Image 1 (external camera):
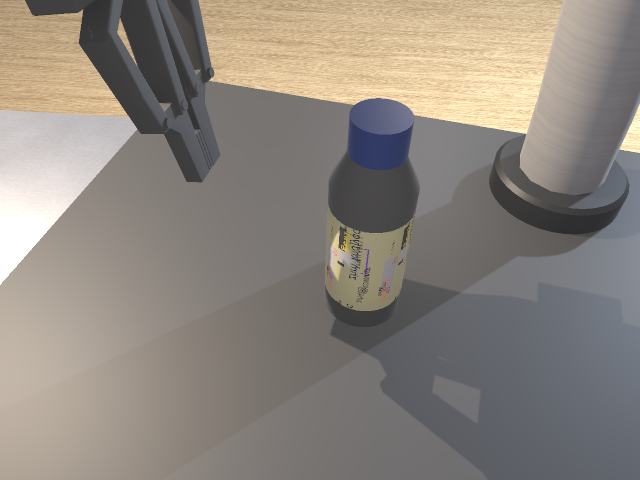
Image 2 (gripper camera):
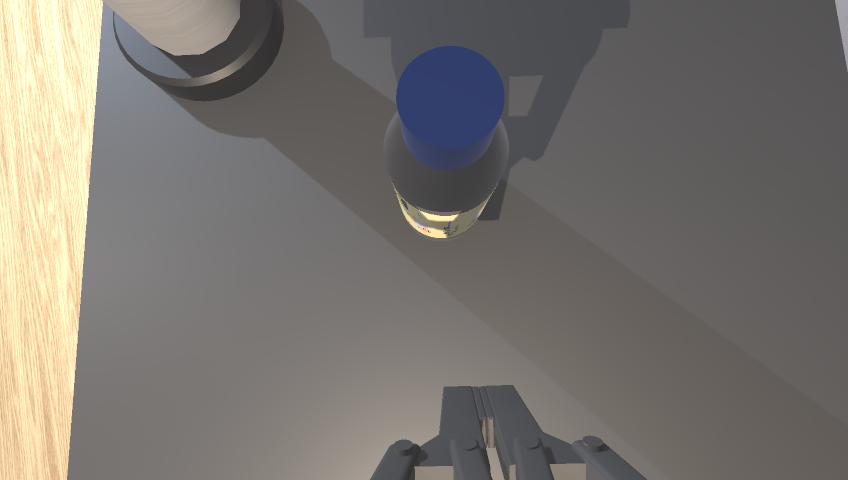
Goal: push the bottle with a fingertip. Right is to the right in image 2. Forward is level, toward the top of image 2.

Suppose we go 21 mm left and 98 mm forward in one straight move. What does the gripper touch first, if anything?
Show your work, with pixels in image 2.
Path of the gripper's tip: (478, 399) to (415, 118)
Height above the table: 82 mm to 82 mm
After 61 mm, a finger hits the bottle at (450, 209).
Answer: The bottle
